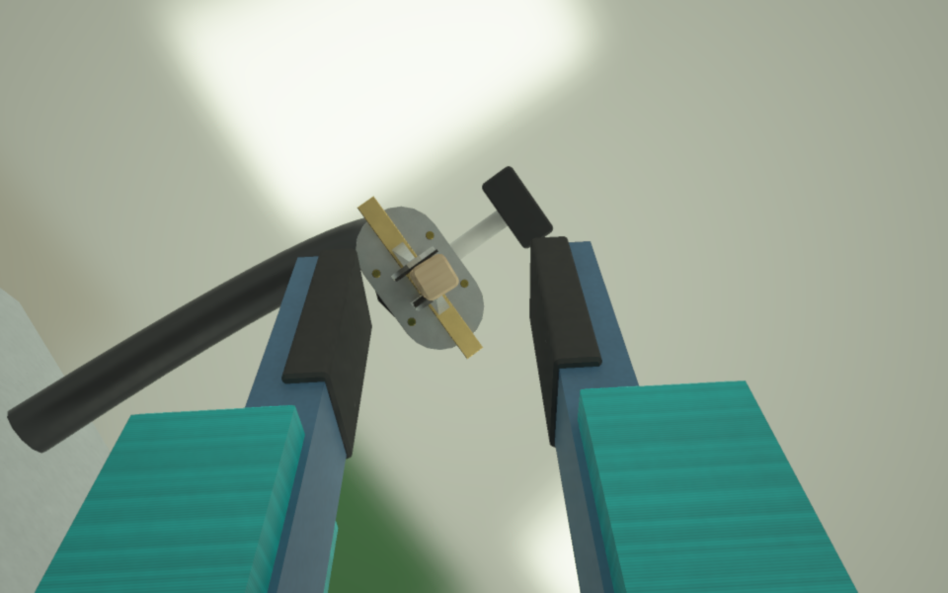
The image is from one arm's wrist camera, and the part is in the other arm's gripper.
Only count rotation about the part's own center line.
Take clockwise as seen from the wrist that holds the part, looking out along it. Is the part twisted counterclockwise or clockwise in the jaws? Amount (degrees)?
Counterclockwise, 4.3°
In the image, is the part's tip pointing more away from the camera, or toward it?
Toward
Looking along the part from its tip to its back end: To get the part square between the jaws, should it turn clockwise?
No
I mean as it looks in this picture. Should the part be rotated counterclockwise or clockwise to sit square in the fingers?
Counterclockwise
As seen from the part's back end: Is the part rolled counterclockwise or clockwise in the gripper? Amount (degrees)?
Counterclockwise, 4.3°
